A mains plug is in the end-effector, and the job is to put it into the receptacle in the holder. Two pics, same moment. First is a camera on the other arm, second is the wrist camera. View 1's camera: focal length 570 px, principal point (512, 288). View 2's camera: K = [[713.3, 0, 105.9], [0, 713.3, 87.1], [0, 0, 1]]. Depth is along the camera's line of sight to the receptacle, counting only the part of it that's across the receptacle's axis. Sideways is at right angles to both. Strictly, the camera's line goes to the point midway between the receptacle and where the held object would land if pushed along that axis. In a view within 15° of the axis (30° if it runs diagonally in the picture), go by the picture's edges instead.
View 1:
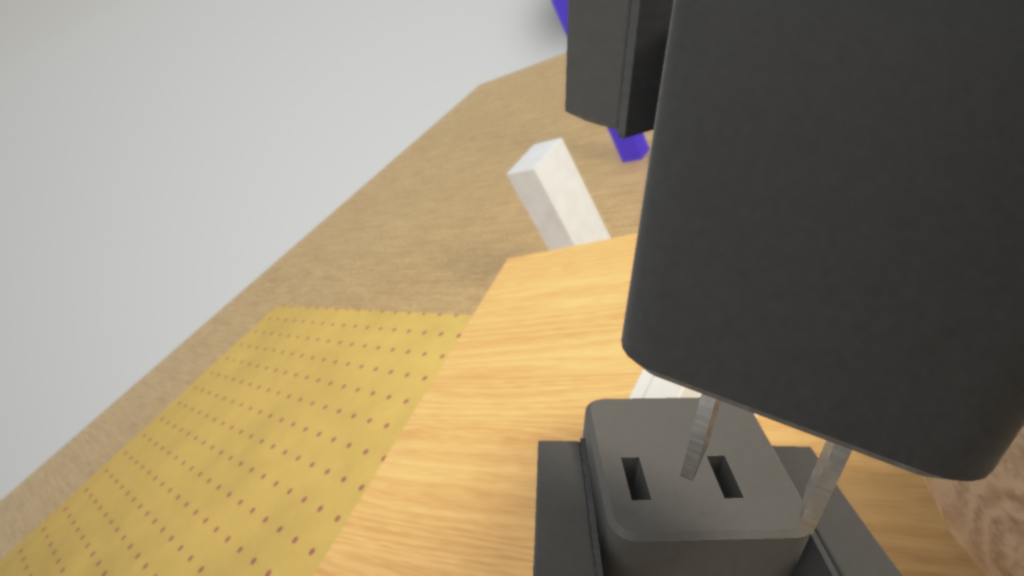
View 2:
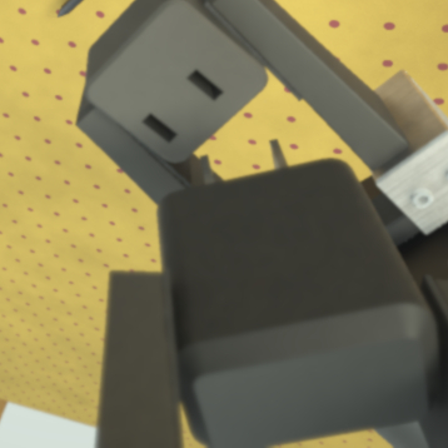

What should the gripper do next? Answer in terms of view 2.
Roll the mains plug 34° anticlockwise, as seen from its rear end. Shift the mains plug 9 mm to the left and 7 mm toward the viewer. Then guide it straight in.

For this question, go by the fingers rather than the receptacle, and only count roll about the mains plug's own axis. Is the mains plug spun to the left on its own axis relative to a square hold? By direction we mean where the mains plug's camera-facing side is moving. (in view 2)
Yes
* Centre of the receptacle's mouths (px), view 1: (680, 477)
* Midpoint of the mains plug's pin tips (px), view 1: (748, 486)
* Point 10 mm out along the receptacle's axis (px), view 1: (692, 425)
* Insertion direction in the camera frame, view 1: [-0.01, 0.86, 0.52]
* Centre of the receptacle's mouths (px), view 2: (182, 107)
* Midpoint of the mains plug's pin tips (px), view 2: (241, 160)
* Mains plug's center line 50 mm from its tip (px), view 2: (308, 385)
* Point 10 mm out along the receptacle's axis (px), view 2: (186, 133)
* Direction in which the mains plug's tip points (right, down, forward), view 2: [0.01, -0.45, 0.89]
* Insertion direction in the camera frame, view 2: [0.02, -0.46, 0.89]
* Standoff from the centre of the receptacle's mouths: 11 mm
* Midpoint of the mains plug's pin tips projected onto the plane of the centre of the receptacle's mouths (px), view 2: (232, 129)
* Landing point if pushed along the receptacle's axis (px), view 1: (728, 546)

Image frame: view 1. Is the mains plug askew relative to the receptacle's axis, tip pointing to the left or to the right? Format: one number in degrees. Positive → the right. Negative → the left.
-1
